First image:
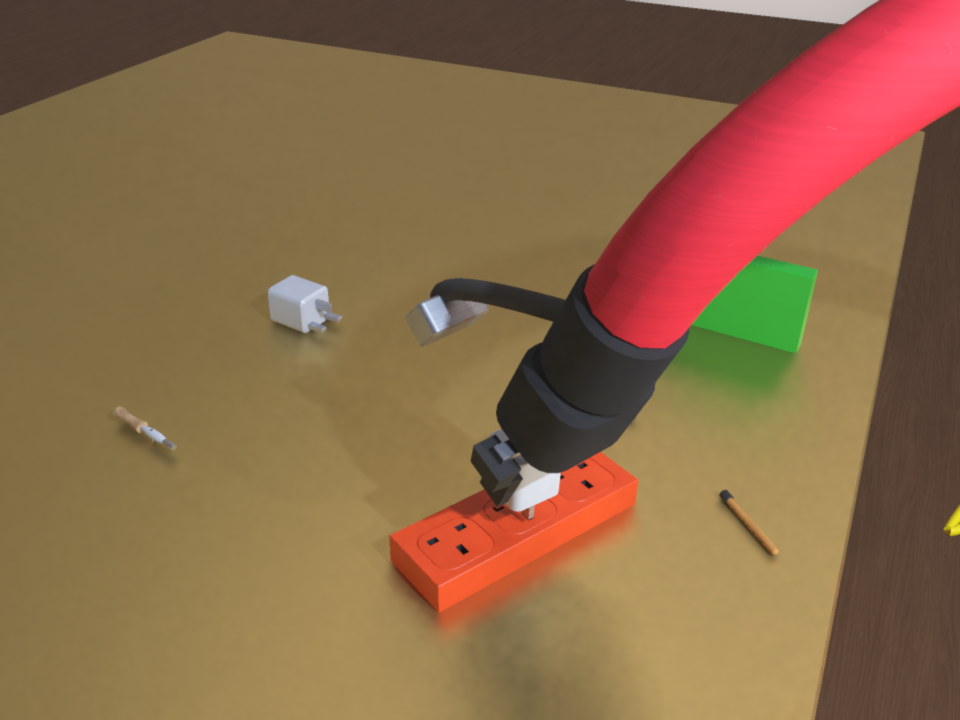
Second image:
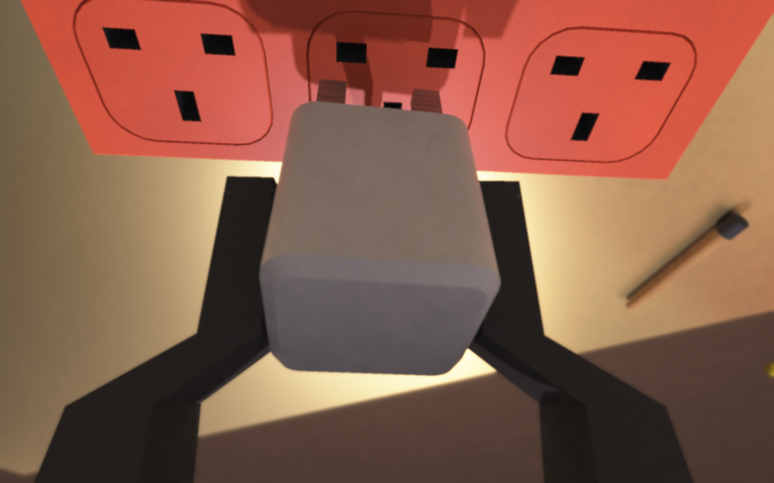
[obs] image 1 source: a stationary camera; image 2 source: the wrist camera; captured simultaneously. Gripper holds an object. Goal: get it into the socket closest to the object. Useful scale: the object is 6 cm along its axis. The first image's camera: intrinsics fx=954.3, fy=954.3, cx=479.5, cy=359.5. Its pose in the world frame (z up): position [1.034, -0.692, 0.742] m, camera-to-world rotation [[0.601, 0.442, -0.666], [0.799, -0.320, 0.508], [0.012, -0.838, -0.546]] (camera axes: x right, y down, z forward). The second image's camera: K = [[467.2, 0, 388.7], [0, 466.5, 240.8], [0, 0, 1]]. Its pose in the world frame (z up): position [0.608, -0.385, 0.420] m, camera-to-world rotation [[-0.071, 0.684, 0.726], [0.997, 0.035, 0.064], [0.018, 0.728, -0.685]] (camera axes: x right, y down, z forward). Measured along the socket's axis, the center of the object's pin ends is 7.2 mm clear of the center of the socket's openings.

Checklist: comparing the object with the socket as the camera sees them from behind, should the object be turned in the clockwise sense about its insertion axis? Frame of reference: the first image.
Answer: No
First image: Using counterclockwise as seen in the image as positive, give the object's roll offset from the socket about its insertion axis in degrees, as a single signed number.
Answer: -3.0
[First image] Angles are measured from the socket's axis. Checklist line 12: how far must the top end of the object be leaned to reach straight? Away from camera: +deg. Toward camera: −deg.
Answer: 1.8°
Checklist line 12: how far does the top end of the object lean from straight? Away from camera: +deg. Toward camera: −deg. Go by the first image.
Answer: -1.8°
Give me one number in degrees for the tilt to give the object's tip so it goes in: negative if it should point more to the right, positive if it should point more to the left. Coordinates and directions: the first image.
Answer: -1.8°
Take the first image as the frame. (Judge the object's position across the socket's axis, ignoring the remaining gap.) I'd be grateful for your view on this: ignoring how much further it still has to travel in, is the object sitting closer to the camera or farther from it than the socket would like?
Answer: closer
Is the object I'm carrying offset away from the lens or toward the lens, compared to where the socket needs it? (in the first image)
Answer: It's offset toward the lens.
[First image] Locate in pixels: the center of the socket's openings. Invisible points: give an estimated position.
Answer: (520, 509)
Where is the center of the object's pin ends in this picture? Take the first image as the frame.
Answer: (520, 508)
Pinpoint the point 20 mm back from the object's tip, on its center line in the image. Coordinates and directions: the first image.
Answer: (522, 485)
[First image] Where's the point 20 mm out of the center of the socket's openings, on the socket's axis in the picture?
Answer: (521, 486)
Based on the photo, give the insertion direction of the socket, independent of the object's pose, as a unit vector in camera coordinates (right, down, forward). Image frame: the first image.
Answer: [-0.01, 0.84, 0.55]
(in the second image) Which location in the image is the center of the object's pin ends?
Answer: (375, 124)
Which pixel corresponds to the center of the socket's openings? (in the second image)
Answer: (393, 91)
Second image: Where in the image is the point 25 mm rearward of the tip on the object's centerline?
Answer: (374, 192)
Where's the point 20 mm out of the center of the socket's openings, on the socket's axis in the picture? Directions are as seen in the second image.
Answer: (396, 136)
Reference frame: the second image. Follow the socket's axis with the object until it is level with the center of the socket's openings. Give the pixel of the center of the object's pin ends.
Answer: (375, 109)
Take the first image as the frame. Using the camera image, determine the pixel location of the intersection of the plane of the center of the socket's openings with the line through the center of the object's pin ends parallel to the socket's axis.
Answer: (520, 516)
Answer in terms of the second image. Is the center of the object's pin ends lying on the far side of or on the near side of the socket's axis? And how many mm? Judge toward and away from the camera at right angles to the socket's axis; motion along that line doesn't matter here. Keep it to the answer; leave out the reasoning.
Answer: far side, 5.1 mm
